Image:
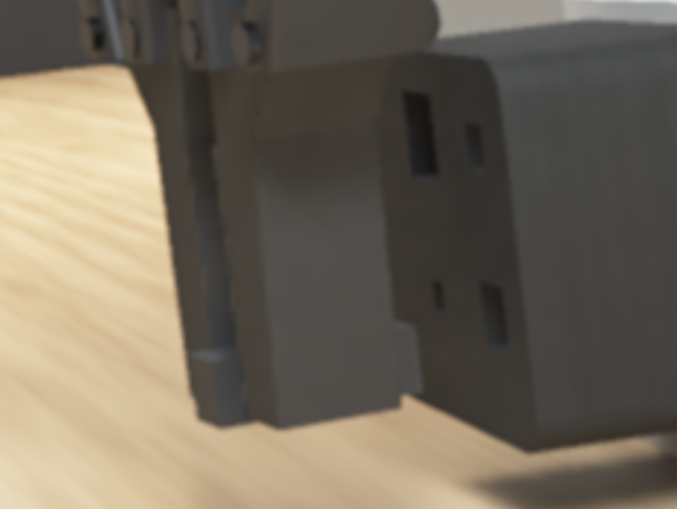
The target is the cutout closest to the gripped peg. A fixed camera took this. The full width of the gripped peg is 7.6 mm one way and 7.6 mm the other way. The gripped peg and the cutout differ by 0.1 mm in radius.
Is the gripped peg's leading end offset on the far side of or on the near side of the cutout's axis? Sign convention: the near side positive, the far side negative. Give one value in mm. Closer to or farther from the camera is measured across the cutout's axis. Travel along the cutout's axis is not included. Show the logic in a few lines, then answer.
Tip at (404, 355), cutout at (494, 317)
Gap along the axis ≈ 11.6 mm
Pushed straight in, it lands at (501, 341)
Its miss has a component of 2.9 px to the near side
Scale that way ≈ 2.79 px/mm
Offset = 2.9 / 2.79 = 1.0 mm
Answer: 1.0
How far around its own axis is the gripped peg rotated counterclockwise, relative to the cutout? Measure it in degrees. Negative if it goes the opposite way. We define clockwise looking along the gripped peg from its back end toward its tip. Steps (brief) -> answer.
Across its tip, its midline runs from (400, 322) to (408, 388)
Matched to the cutout, that would run from (400, 322) to (408, 388)
So it's rolled about 0°
Answer: 0
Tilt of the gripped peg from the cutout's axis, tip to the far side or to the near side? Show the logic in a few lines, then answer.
If it were straight, the gripped peg would be seen about 73° from end-on
It's seen about 66° from end-on
Its back end leans 73 - 66 = 7° to the near side, so its tip points to the far side
Answer: far side
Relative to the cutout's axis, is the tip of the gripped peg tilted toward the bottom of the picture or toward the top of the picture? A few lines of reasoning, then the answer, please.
Tip at (404, 355)
20 mm back along its center line: (242, 384)
If it were straight, that would be at (234, 380)
The difference has a component of 5.5 px toward the bottom of the picture
At about 9.07 px/mm, that's 5.5 / 9.07 = 0.6 mm
Its back end leans asin(0.6 / 20) = 2° that way, so its tip points toward the top of the picture
Answer: up
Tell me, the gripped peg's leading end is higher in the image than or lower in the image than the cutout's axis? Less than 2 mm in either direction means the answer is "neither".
lower
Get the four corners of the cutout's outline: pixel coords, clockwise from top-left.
(479, 280), (501, 287), (509, 355), (486, 346)
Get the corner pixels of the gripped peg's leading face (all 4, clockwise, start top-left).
(386, 318), (414, 326), (422, 392), (394, 383)
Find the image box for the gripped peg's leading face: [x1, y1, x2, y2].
[386, 318, 422, 392]
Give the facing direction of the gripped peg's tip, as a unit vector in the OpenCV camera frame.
[0.95, -0.11, 0.30]
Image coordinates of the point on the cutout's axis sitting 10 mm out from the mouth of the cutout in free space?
(411, 329)
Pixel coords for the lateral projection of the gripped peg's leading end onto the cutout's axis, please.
(397, 331)
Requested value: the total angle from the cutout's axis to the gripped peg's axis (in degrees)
7 deg
